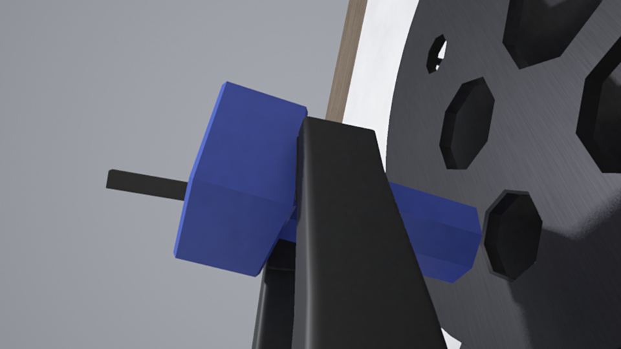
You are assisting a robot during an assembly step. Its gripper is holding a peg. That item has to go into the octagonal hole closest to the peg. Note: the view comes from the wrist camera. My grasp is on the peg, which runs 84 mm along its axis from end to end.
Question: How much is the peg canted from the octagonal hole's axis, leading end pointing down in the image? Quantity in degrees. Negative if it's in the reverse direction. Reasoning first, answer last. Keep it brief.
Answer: Leading end at (456, 241)
50 mm back along its center line: (309, 200)
If it were straight, that would be at (306, 216)
The difference has a component of 16.5 px up in the image
At about 3.34 px/mm, that's 16.5 / 3.34 = 4.9 mm
Its back end leans asin(4.9 / 50) = 6° that way, so its leading end points down in the image
=> 6
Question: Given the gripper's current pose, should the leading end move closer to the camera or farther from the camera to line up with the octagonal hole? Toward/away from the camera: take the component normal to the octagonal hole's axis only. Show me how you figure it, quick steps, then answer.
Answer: Leading end at (456, 241), octagonal hole at (508, 234)
Gap along the axis ≈ 21.5 mm
Pushed straight in, it lands at (514, 251)
Its miss has a component of 8.8 px closer to the camera
Scale that way ≈ 1.96 px/mm
Offset = 8.8 / 1.96 = 4.5 mm
=> Farther
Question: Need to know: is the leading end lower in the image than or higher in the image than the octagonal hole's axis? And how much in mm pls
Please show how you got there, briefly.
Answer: Leading end at (456, 241), octagonal hole at (508, 234)
Gap along the axis ≈ 21.5 mm
Pushed straight in, it lands at (514, 251)
Its miss has a component of 16.1 px down in the image
Scale that way ≈ 2.98 px/mm
Offset = 16.1 / 2.98 = 5.4 mm
=> Lower, 5.4 mm
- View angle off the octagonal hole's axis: 54 degrees
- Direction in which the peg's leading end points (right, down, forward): [0.94, 0.28, 0.19]
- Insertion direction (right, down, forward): [0.97, 0.18, 0.19]
